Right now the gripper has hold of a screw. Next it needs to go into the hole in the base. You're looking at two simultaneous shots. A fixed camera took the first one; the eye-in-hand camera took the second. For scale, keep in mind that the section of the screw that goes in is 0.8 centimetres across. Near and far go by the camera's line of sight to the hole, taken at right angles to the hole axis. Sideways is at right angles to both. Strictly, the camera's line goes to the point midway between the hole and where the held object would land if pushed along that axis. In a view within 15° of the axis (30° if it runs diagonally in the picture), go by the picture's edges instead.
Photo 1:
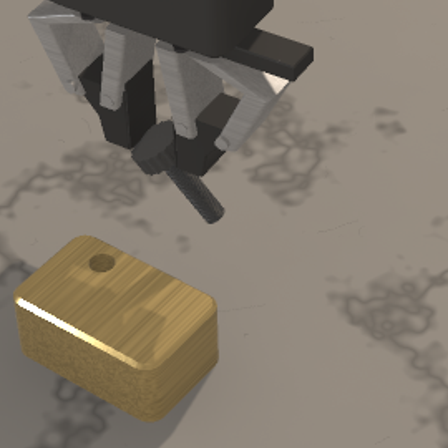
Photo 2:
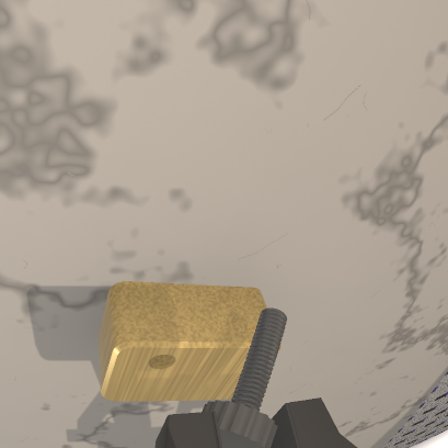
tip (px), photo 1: [215, 216]
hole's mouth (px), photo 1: [102, 263]
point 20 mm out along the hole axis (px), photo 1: [97, 219]
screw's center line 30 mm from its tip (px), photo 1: [166, 155]
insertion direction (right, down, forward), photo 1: [0.03, 0.72, 0.69]
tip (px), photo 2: [274, 315]
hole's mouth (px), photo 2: [162, 361]
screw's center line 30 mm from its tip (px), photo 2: [241, 415]
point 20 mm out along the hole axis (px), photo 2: [170, 416]
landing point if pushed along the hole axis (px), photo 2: [265, 295]
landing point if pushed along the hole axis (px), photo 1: [216, 232]
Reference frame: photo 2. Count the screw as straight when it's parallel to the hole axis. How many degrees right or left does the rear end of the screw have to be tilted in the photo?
31.9° right.
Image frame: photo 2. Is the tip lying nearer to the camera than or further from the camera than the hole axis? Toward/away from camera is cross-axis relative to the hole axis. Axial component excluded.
nearer
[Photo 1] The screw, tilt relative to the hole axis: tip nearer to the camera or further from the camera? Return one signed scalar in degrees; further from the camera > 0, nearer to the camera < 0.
-7.3
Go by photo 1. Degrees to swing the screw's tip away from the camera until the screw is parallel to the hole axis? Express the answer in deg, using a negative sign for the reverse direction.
7.3
